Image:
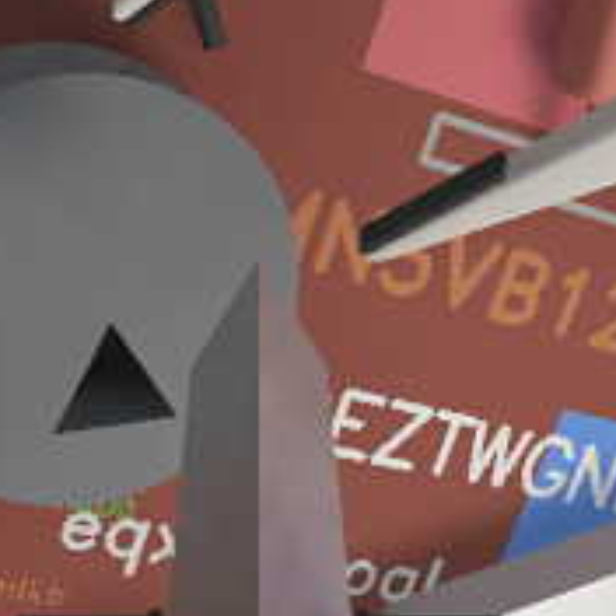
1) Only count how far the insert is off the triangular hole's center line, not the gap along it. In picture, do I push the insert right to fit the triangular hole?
No

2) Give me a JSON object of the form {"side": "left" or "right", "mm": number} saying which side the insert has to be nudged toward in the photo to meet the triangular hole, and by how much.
{"side": "left", "mm": 13.6}

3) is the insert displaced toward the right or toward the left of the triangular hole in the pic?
toward the right

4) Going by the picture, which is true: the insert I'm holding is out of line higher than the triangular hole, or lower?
higher

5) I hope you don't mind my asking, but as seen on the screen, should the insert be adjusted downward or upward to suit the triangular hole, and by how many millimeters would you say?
Downward, 24.7 mm

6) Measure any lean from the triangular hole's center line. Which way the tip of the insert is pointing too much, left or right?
It points too much to the right.

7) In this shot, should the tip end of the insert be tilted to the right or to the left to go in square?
It should be tilted to the left.

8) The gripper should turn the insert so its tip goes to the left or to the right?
So the tip goes to the left.

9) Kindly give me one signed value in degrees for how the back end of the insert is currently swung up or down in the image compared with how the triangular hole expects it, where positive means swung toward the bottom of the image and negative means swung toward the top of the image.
+4°

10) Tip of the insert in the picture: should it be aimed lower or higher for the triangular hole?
lower

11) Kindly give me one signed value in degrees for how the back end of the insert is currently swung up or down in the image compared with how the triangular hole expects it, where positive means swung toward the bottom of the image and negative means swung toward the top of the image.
+4°
